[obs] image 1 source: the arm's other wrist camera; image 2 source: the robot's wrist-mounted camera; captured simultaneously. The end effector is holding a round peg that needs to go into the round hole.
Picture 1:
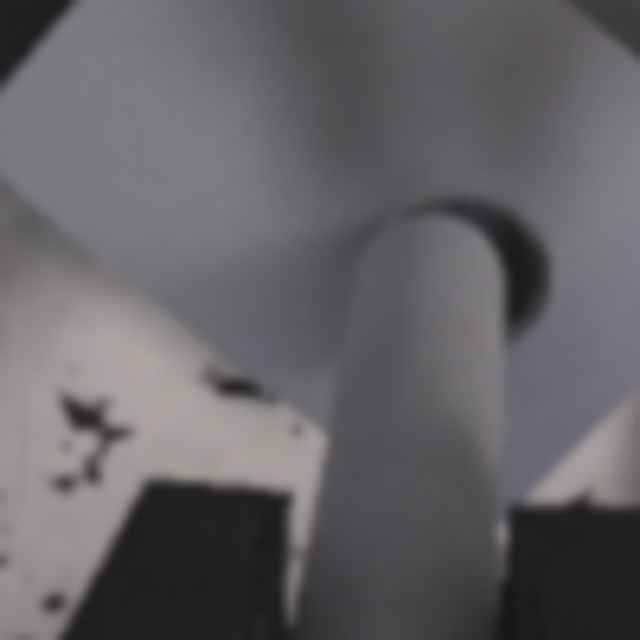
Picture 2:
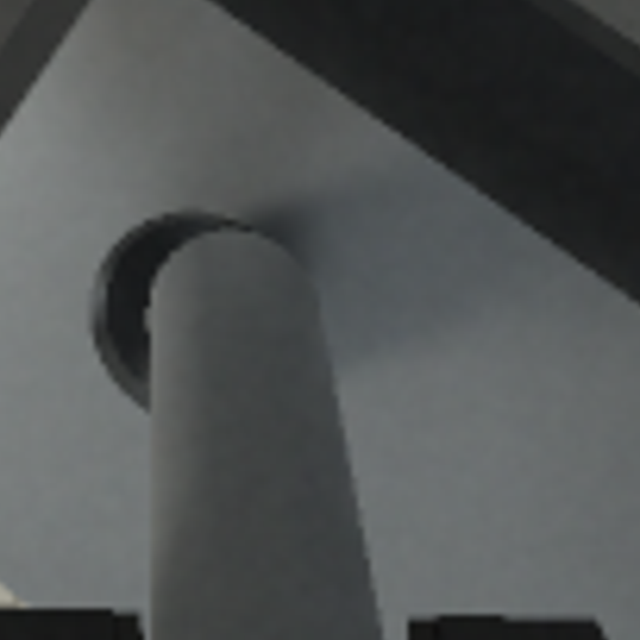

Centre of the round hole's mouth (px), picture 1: x=462, y=278
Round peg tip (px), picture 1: x=429, y=280
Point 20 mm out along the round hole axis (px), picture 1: x=462, y=355
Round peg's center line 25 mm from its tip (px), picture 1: x=418, y=389
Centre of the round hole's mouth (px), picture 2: x=195, y=319
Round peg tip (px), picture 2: x=235, y=318
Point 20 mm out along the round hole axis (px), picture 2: x=198, y=441
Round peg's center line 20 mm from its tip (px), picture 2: x=246, y=431
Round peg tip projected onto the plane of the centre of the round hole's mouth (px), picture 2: x=235, y=316
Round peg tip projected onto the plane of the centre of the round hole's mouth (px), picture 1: x=429, y=278
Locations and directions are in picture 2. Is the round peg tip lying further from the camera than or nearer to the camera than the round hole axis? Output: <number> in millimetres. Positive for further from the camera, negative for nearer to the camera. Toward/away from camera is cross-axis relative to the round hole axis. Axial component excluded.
-0.3
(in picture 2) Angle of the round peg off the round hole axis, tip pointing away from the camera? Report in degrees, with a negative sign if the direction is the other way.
2
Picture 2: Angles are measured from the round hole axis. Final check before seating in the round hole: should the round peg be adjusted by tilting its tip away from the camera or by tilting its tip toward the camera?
It should be adjusted by tilting its tip 2° toward the camera.
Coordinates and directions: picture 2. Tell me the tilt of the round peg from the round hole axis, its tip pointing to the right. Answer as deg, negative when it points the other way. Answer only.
-1
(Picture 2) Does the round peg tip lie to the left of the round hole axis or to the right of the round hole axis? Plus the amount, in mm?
Right, 3.3 mm
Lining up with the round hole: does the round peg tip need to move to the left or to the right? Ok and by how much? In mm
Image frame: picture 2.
Left, 3.3 mm
